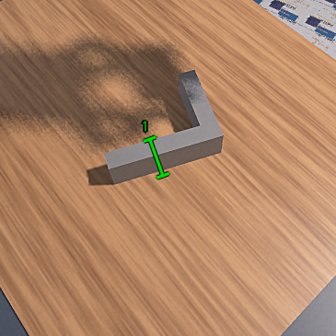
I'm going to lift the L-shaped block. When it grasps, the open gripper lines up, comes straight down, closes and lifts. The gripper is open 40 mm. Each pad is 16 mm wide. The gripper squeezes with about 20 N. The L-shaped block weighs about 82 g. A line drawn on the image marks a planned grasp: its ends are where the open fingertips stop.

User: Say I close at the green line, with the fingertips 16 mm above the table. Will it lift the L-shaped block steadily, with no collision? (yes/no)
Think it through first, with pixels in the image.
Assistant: Open fingertips: (149, 139) and (162, 175)
Way in: clear.
The fingers overlap it by 17 mm from their tips.
Width at the pads: 16 mm
Once gripped, the pads press on it head-on.
Weight: about 82 g
Center of mass: (178, 134), 30 mm horizontally from the middle of where it's gripped
The pads can hold that.
Answer: yes
